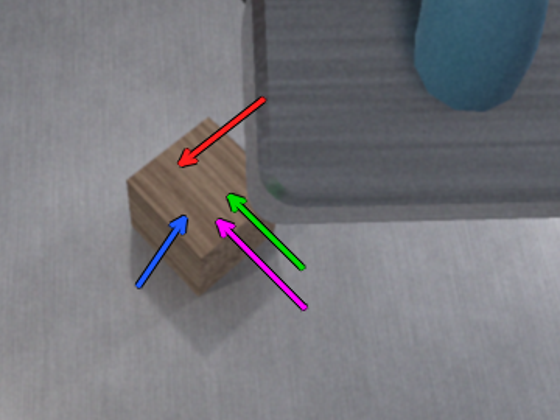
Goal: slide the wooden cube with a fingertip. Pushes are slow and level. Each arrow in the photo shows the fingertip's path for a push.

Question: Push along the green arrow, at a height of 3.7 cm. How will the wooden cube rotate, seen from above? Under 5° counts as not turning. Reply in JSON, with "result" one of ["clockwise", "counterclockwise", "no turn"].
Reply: {"result": "counterclockwise"}
